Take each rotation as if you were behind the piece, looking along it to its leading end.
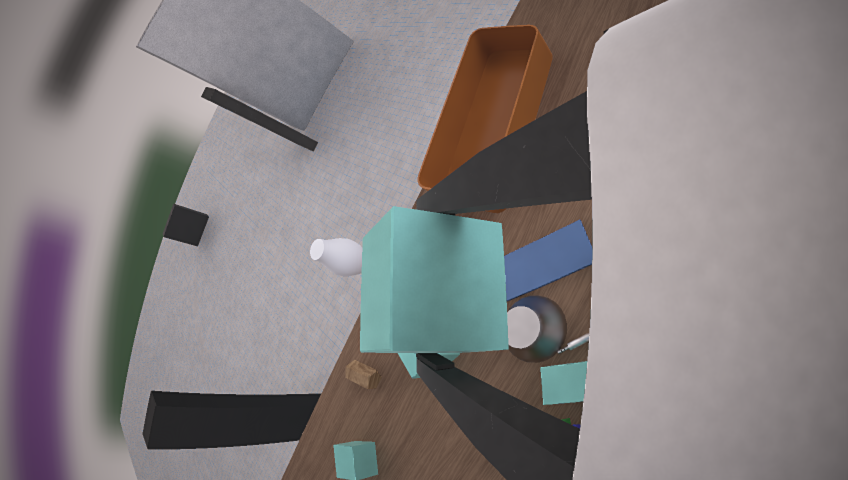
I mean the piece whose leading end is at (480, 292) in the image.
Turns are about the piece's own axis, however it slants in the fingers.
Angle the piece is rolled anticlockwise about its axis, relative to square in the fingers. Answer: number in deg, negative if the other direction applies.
16
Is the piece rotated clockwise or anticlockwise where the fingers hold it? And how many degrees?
16° anticlockwise
